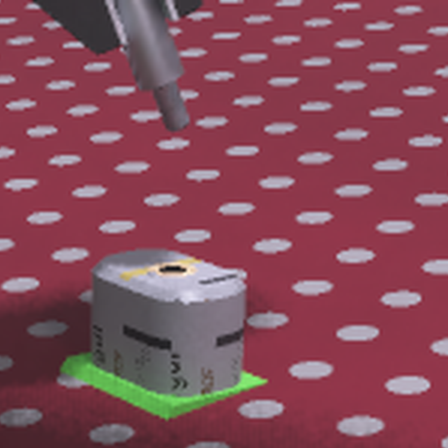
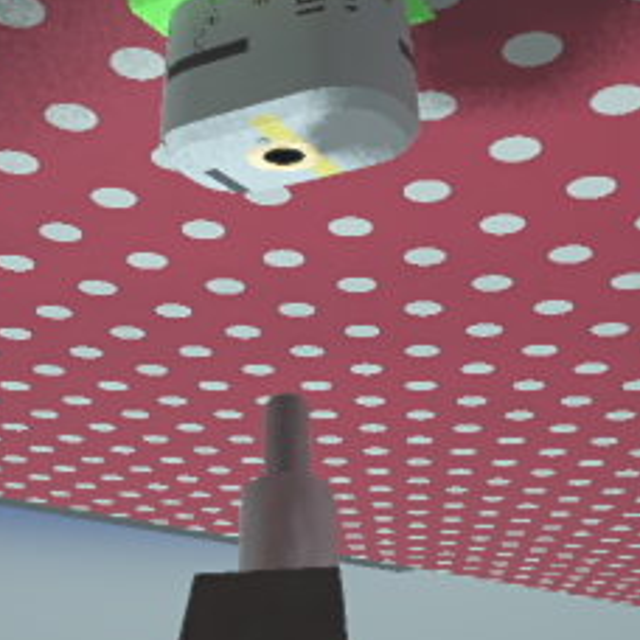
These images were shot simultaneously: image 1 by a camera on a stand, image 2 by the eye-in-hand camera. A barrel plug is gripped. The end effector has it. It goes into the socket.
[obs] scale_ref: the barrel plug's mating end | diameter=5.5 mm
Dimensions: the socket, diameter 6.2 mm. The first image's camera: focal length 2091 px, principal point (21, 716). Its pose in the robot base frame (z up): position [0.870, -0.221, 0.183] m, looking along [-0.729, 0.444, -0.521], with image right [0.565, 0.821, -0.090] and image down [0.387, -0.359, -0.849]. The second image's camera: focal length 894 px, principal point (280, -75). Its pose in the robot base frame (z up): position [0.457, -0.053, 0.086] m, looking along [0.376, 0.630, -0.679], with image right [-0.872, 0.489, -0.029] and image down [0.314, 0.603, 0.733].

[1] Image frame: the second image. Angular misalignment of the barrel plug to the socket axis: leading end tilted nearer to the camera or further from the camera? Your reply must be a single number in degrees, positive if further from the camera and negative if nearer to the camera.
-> 22
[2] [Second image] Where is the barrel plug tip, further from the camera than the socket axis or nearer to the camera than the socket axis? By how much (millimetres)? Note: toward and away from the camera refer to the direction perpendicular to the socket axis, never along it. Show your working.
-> The second image: leading end at (287, 401), socket at (283, 156)
The first image: leading end at (179, 127), socket at (172, 269)
Let g be the gap along the axis, d the offset away from the second image's camera, and s the offset to the right in the second image
s ≈ -0.2 mm
In the second image it looks 28.7 mm out along the axis: 0.92 g + 0.4 d = 28.7
In the first image it looks 0.7 mm across the axis (right is positive): 0.99 d - 0.17 s = 0.7
Solving: g = 30.9 mm, d = 0.7 mm
=> Further, 0.7 mm
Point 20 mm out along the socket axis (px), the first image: (174, 179)
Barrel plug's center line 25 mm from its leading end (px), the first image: (138, 16)
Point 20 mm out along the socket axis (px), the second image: (287, 304)
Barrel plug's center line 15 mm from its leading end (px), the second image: (288, 537)
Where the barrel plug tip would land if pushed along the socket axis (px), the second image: (282, 158)
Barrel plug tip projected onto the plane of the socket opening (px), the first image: (175, 270)
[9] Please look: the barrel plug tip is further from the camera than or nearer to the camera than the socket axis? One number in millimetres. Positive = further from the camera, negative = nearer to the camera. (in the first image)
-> -0.1
